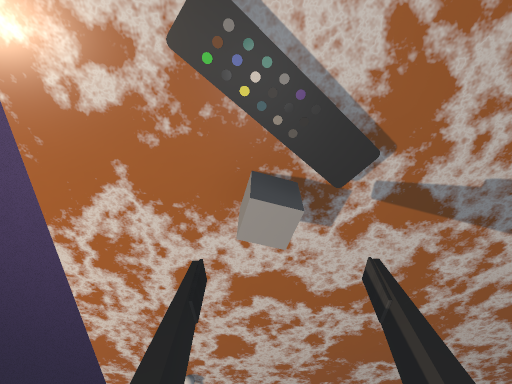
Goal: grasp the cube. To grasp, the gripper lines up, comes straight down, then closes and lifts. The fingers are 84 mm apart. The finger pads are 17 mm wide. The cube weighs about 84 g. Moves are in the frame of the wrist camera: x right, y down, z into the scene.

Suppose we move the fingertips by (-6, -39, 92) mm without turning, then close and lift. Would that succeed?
Yes

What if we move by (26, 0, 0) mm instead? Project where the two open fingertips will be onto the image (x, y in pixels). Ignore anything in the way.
(253, 269) and (413, 268)

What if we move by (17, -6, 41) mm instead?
(241, 242) and (363, 241)
